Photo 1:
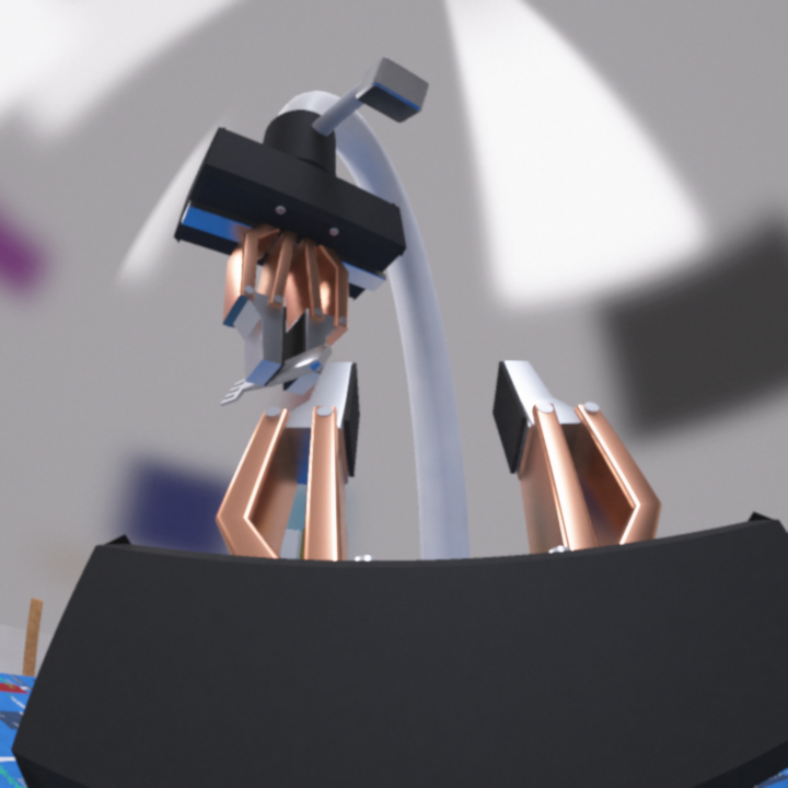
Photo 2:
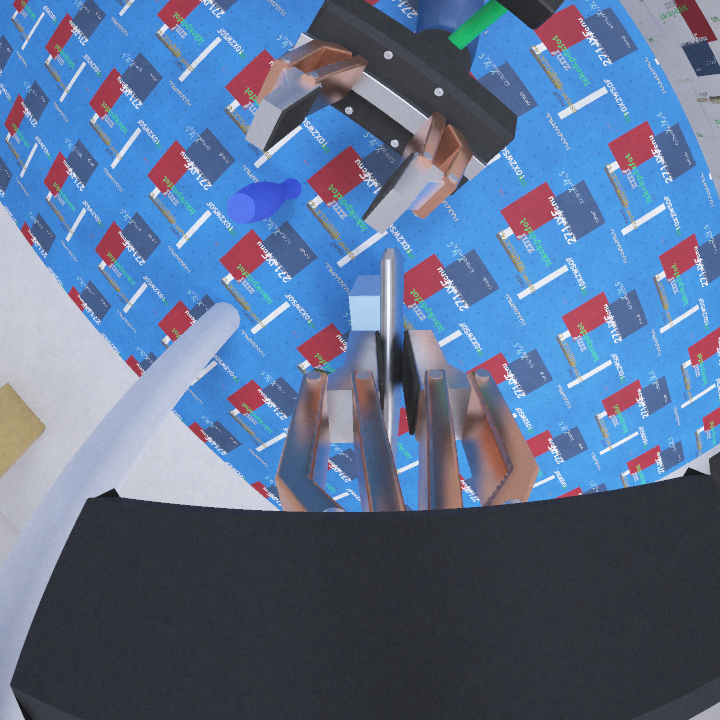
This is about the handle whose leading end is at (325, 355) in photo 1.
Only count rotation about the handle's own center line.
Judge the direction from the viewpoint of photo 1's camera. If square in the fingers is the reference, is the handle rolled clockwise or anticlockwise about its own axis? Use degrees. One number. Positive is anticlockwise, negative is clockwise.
-28

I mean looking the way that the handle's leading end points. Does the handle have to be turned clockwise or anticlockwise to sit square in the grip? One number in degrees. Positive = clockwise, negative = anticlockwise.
+28

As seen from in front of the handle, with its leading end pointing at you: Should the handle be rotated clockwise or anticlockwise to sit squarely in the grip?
Anticlockwise
